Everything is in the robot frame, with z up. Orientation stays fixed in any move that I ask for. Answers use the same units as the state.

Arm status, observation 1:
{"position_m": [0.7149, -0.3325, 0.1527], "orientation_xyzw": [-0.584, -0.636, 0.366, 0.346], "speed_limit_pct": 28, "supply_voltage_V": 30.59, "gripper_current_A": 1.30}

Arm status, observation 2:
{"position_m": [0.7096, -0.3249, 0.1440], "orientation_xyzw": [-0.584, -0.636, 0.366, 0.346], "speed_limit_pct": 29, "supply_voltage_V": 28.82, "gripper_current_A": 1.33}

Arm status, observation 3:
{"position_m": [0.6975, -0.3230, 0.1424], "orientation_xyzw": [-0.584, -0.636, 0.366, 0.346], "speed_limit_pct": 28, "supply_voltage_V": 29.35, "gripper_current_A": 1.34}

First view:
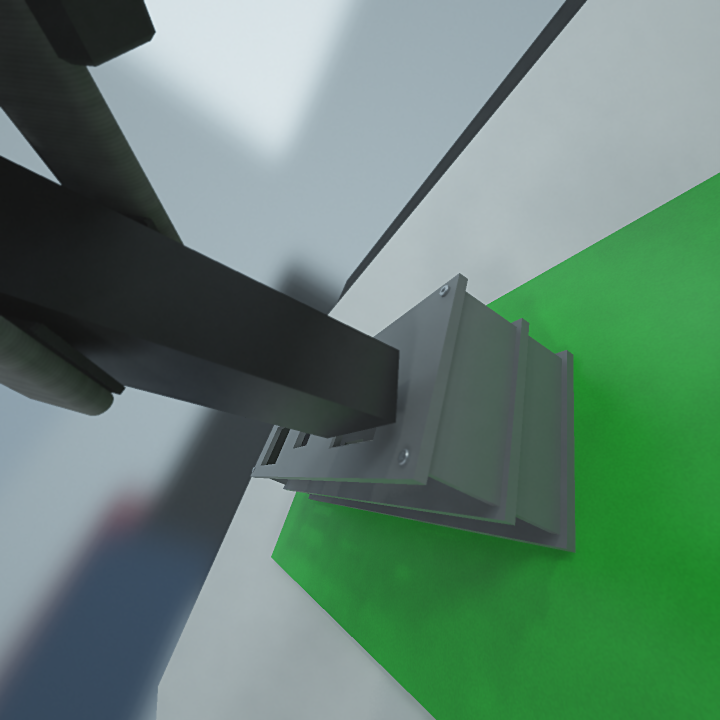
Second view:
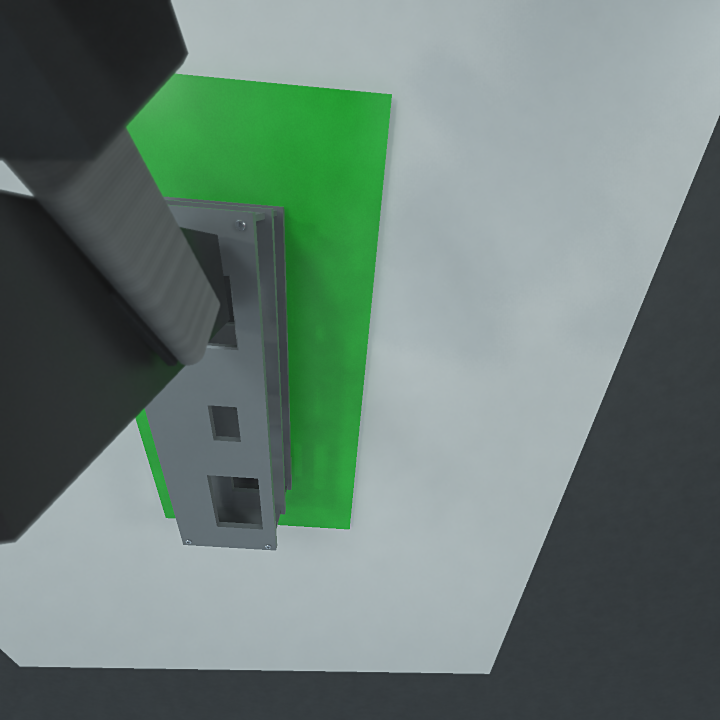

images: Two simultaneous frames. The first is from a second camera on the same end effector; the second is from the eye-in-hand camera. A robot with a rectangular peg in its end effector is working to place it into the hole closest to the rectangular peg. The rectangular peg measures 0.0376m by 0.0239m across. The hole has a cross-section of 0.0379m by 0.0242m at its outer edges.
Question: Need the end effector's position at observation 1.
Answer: [0.7149, -0.3325, 0.1527]

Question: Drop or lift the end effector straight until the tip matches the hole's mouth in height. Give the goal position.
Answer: [0.6975, -0.3230, 0.1350]
